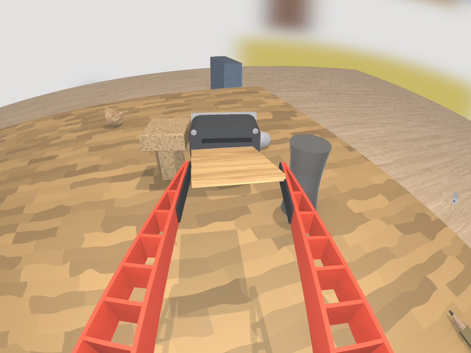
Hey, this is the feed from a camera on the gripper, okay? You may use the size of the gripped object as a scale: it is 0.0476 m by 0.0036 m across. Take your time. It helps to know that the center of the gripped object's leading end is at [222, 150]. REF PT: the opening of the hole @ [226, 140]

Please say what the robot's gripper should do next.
Tilt the gripped object's rear end 6° left and 16° away from the camera, pivoting on its tip. Shift the gripped object 0.0044 m right and 0.0158 m away from the camera. Then slide it straight in.
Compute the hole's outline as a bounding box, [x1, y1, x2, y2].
[201, 137, 252, 143]
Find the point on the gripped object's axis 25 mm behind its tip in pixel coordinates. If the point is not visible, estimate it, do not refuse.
[226, 157]
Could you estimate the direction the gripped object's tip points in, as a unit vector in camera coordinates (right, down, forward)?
[-0.17, -0.30, 0.94]
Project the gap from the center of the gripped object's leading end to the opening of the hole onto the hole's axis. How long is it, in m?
0.0496 m
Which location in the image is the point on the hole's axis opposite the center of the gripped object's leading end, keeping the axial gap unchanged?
[229, 167]
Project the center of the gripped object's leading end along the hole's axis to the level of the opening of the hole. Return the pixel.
[221, 125]
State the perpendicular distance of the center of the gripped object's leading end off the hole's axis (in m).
0.0165
